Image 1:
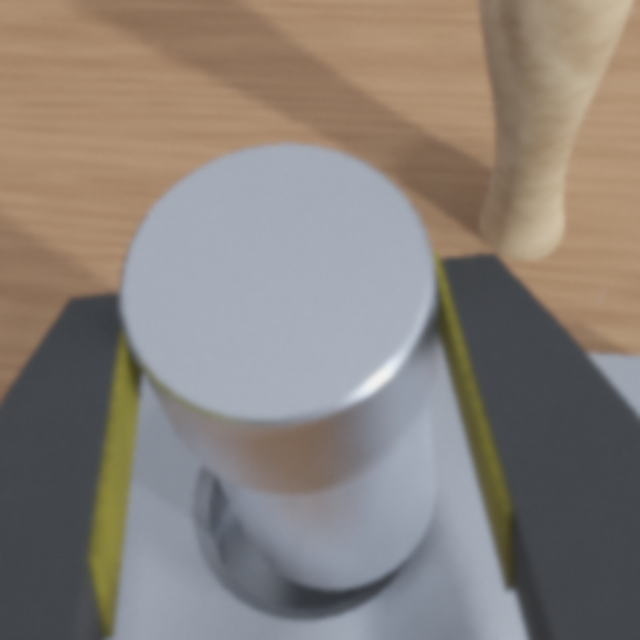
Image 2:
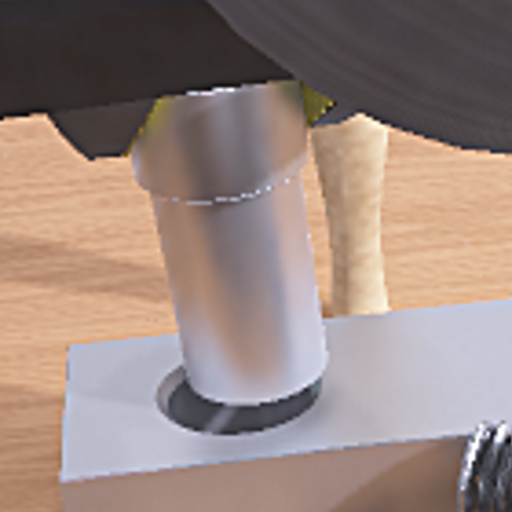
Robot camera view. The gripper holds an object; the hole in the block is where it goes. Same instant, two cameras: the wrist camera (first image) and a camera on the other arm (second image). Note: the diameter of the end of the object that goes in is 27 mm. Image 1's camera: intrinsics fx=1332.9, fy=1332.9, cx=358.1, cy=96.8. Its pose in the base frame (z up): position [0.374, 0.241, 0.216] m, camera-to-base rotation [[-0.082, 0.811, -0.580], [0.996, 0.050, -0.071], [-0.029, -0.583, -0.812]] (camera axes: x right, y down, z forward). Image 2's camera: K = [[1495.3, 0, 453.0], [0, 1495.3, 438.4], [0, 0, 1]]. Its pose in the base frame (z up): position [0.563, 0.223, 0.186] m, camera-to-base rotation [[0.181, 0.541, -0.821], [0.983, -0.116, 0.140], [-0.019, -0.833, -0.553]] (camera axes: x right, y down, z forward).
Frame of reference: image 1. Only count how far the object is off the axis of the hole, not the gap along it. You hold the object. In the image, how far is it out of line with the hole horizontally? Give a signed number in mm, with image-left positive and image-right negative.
-4.1 mm

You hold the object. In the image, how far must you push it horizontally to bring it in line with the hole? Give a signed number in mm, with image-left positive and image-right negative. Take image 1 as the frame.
+4.1 mm
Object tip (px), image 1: [336, 486]
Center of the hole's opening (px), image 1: [307, 501]
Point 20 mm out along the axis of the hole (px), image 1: [298, 447]
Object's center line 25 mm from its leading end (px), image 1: [315, 415]
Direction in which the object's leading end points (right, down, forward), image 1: [0.08, 0.58, 0.81]
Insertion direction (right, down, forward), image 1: [0.03, 0.58, 0.81]
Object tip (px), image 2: [257, 365]
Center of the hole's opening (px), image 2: [238, 389]
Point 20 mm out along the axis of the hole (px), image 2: [228, 297]
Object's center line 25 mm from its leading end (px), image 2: [237, 249]
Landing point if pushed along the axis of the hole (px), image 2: [259, 385]
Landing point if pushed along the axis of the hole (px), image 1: [337, 497]

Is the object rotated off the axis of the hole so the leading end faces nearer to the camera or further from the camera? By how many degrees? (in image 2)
1° further

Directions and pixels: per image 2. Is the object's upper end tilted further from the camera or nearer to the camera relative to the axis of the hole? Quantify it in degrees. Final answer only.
1° nearer
